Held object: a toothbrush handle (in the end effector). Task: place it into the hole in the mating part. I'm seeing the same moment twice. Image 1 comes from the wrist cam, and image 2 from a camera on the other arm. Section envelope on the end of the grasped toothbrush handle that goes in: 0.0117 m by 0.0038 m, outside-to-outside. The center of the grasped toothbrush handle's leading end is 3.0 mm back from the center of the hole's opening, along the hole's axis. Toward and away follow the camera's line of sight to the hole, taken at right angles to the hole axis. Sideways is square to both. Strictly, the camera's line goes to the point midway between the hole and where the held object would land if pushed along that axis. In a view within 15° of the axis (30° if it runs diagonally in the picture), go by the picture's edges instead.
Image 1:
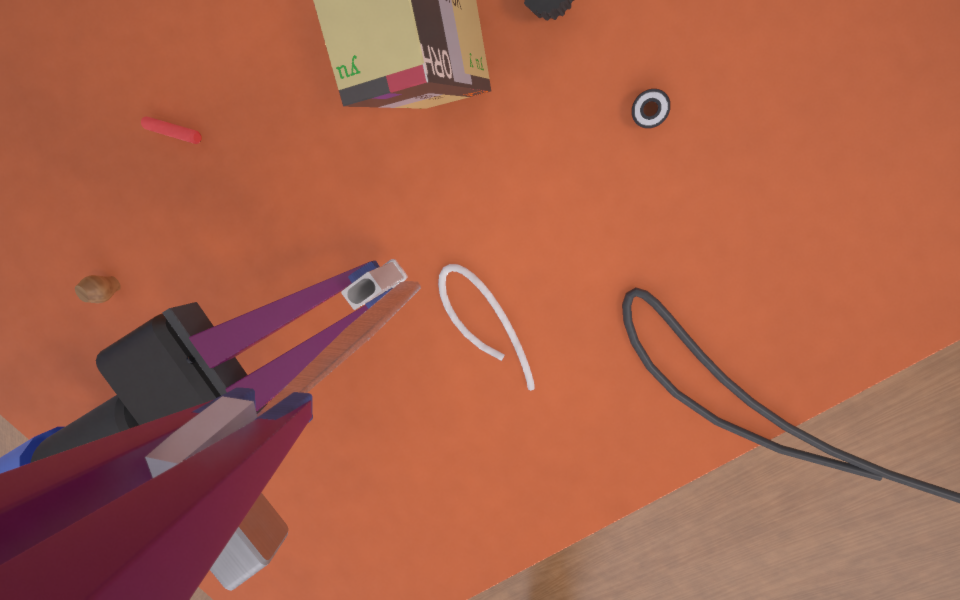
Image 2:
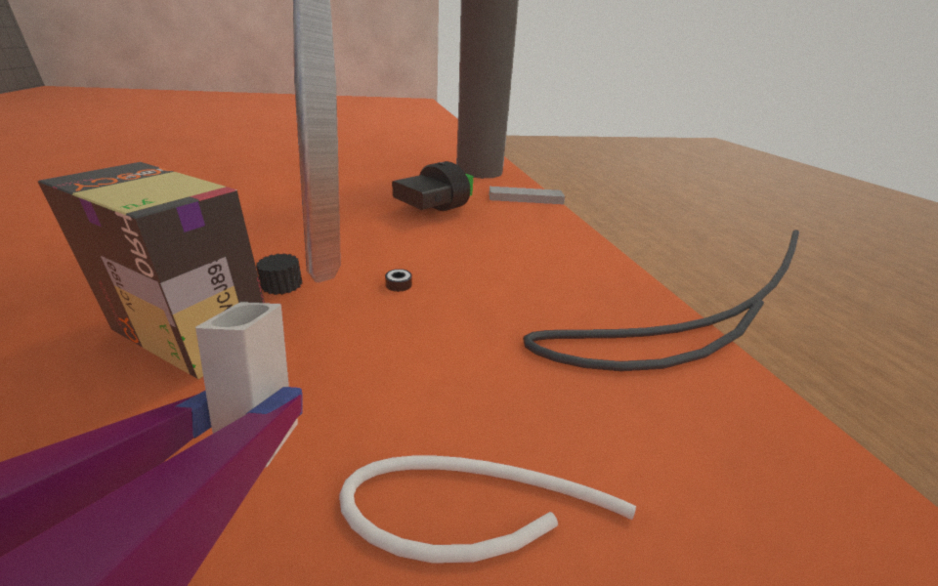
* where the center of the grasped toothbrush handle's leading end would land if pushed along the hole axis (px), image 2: (325, 288)
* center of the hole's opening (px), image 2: (241, 314)
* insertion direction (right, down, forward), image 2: [-0.04, 0.96, 0.29]
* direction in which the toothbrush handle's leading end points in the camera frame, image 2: [-0.11, 0.90, 0.43]
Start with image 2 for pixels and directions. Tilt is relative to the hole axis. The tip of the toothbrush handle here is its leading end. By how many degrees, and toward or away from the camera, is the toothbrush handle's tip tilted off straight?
10 degrees, away from the camera.
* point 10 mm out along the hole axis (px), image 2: (237, 277)
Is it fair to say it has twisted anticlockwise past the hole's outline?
No
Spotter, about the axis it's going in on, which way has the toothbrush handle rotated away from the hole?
Clockwise
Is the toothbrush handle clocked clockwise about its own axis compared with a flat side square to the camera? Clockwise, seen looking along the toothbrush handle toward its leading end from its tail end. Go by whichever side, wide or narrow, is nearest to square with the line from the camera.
no
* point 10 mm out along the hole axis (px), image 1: (353, 295)
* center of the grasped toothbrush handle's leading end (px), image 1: (412, 283)
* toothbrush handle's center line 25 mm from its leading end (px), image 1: (392, 301)
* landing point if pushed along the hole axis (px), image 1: (414, 282)
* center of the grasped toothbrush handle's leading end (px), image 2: (324, 279)
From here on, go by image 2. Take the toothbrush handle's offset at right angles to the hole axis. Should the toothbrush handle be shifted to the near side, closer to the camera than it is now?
Yes
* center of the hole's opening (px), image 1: (361, 291)
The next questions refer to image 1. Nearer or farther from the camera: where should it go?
farther
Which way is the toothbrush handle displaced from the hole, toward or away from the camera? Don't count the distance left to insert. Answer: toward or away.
toward
